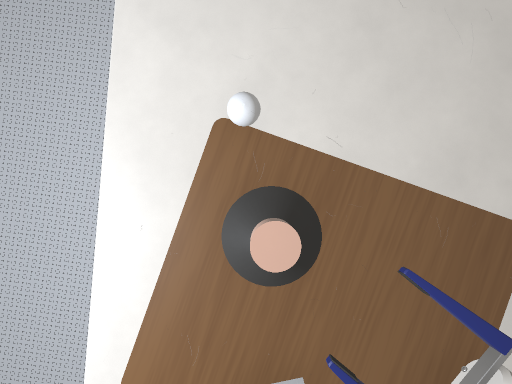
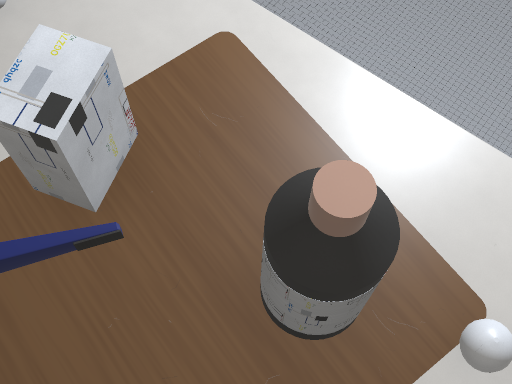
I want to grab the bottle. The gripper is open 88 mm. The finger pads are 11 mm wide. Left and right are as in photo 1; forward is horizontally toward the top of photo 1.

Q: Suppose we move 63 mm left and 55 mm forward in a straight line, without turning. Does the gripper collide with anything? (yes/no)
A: no
